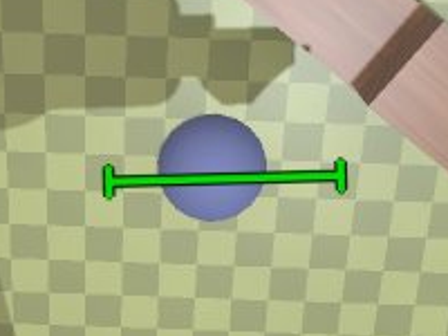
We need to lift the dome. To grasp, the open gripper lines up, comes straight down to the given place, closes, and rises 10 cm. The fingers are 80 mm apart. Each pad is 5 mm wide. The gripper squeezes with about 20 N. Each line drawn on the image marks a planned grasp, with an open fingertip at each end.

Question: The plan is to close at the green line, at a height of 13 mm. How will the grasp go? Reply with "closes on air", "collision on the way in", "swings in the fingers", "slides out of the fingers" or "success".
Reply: slides out of the fingers
